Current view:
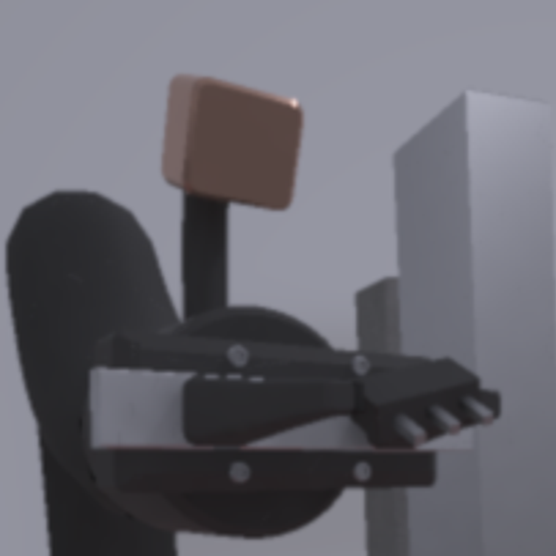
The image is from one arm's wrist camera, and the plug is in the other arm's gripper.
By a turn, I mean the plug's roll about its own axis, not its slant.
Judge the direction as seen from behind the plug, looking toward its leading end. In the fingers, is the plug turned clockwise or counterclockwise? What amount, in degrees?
16.9° clockwise

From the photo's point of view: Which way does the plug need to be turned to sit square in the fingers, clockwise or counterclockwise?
Clockwise
